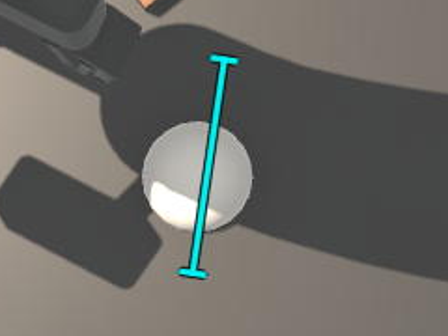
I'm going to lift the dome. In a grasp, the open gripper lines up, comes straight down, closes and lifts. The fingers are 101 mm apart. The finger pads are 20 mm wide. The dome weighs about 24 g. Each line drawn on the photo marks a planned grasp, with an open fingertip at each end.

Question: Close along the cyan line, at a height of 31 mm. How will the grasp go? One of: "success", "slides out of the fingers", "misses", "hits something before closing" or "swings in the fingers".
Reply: misses
